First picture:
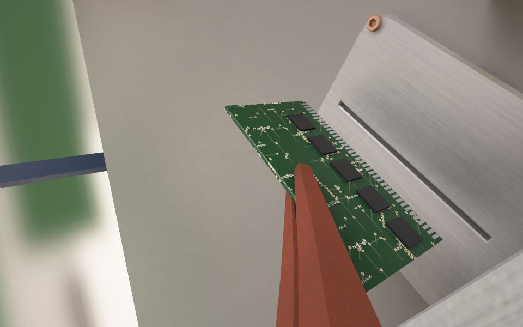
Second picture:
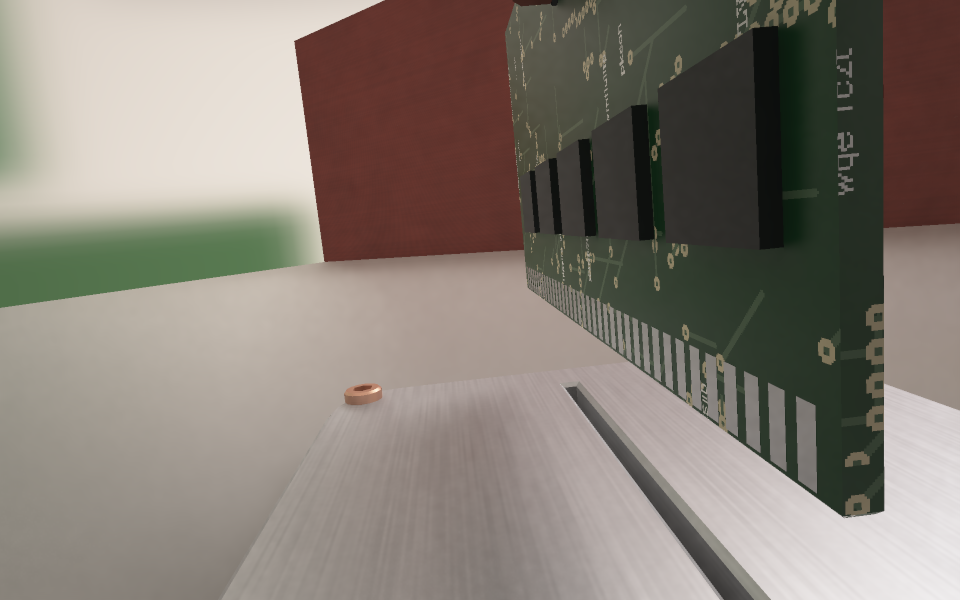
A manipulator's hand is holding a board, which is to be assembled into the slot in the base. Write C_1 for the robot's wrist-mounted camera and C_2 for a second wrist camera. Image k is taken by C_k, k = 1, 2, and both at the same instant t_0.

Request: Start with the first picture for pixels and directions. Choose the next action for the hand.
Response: Move the board 4.8 mm toward the bottom of the picture and 7.4 mm nearer to the camera. Then slide it straight in.
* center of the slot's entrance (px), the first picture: (402, 161)
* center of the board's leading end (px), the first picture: (361, 160)
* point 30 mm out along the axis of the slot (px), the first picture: (357, 174)
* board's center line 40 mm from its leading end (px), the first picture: (286, 179)
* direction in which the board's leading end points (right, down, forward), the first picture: [0.79, -0.16, 0.59]
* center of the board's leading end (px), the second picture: (590, 328)
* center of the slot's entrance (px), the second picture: (661, 496)
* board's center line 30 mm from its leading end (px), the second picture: (567, 29)
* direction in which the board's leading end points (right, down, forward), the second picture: [0.10, 0.99, 0.14]
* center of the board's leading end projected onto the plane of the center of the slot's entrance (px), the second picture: (600, 466)
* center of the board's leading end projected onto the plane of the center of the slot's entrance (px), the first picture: (383, 154)
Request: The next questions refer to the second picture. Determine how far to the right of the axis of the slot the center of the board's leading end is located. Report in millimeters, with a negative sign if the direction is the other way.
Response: -5.9
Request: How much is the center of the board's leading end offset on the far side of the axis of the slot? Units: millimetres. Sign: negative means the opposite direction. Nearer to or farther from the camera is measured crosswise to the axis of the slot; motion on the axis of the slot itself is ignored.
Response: 6.5
